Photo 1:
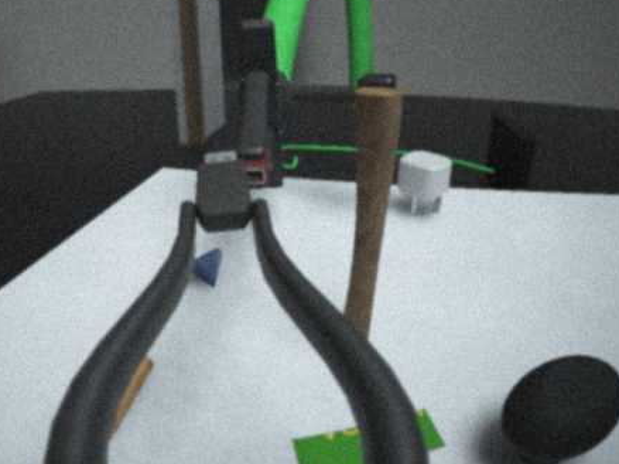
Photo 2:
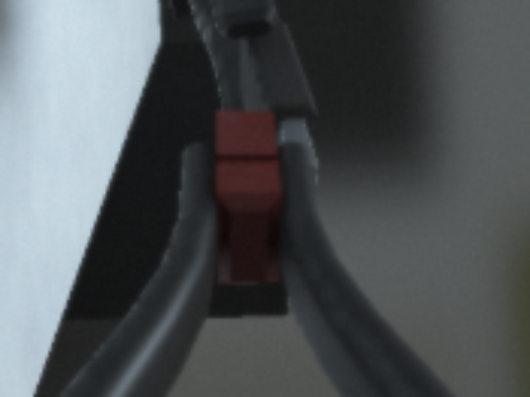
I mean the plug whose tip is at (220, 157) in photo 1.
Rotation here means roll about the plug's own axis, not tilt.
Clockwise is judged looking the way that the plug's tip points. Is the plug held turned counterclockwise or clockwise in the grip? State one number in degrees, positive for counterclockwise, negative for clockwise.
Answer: 5
